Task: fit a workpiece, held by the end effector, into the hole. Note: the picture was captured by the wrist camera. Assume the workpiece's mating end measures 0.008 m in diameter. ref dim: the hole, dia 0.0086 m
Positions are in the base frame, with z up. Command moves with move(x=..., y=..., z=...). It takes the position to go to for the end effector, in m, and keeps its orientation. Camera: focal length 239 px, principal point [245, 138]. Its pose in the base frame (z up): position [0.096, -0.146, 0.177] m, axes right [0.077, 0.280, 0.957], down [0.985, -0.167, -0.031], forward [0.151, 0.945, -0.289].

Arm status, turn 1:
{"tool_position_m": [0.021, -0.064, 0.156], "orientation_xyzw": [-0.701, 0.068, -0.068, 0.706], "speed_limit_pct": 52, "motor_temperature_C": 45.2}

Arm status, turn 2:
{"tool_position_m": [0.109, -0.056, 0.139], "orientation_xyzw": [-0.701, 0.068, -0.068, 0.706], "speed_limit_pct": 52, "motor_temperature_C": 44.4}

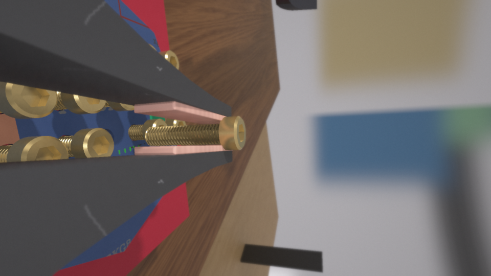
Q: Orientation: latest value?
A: [-0.701, 0.068, -0.068, 0.706]

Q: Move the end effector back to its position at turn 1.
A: move(x=0.021, y=-0.064, z=0.156)
